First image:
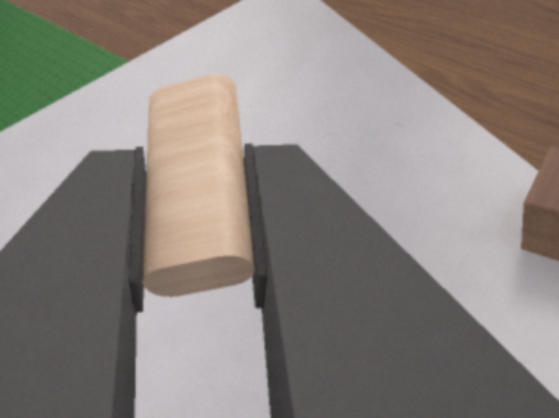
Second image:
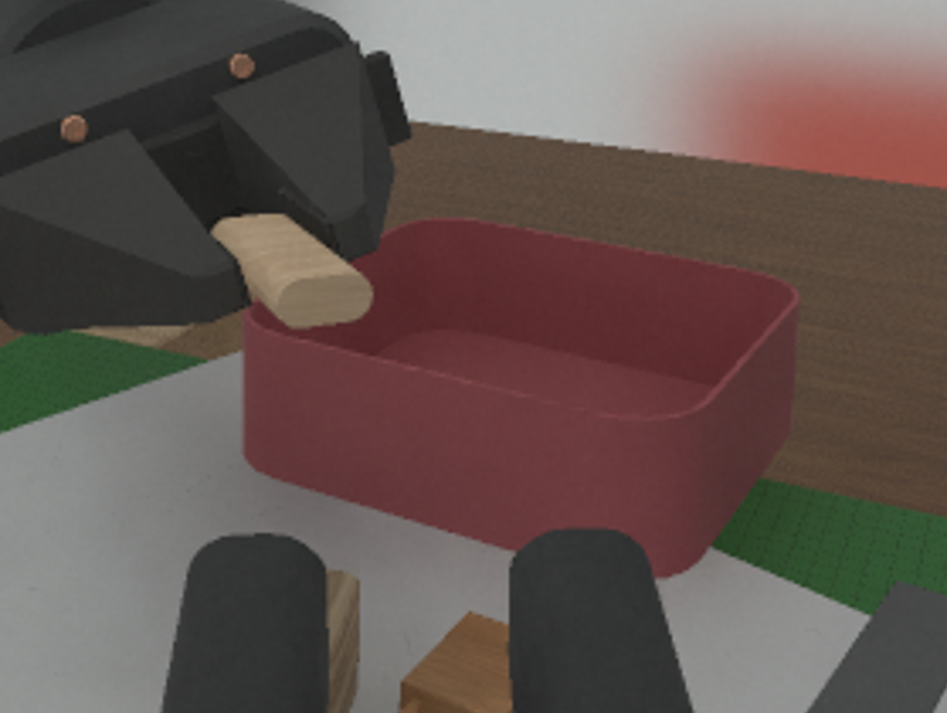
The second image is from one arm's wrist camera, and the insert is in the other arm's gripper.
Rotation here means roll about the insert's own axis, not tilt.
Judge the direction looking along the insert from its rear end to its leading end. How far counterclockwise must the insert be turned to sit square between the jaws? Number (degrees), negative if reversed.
-17

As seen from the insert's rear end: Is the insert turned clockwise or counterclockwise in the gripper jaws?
counterclockwise

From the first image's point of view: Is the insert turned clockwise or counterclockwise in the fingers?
counterclockwise
